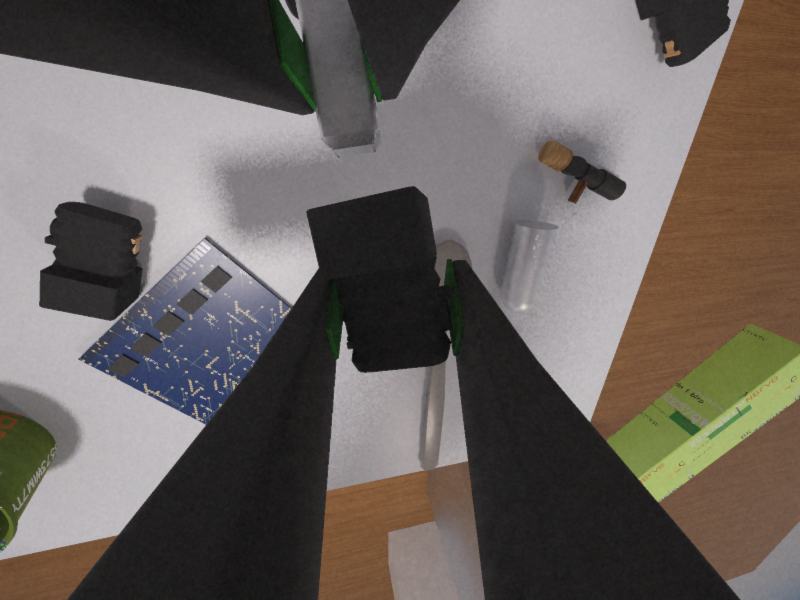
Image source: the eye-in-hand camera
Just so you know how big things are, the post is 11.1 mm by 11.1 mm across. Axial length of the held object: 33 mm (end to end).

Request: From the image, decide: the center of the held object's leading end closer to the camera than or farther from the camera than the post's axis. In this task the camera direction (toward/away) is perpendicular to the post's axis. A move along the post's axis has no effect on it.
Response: closer
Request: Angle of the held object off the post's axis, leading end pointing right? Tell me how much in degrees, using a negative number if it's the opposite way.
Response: -2.1
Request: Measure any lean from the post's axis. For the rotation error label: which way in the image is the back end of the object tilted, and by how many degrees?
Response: Right, 2.1°
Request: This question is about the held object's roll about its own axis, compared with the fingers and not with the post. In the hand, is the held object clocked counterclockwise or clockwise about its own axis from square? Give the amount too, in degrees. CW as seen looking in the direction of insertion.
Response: counterclockwise, 11.6 degrees
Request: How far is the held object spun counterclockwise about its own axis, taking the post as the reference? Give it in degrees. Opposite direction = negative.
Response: +11.2
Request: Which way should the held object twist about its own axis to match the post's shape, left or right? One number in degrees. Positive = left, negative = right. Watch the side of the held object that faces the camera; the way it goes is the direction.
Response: -11.2
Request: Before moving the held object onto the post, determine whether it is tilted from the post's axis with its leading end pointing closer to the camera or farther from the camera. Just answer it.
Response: farther
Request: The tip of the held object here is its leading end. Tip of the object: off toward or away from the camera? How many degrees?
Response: Away, 3.5°
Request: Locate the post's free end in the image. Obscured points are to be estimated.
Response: (354, 151)
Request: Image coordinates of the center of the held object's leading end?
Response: (372, 202)
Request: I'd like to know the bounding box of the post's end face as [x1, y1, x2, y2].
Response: [330, 143, 376, 158]
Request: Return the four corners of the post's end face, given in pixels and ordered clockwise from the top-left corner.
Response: (330, 149), (373, 143), (376, 152), (337, 158)
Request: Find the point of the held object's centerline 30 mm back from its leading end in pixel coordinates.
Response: (400, 346)
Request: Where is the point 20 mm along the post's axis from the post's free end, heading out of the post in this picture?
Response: (370, 249)
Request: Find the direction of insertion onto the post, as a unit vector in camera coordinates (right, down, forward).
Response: [-0.14, -0.96, -0.23]
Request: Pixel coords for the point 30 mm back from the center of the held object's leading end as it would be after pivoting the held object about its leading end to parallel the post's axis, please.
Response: (394, 344)
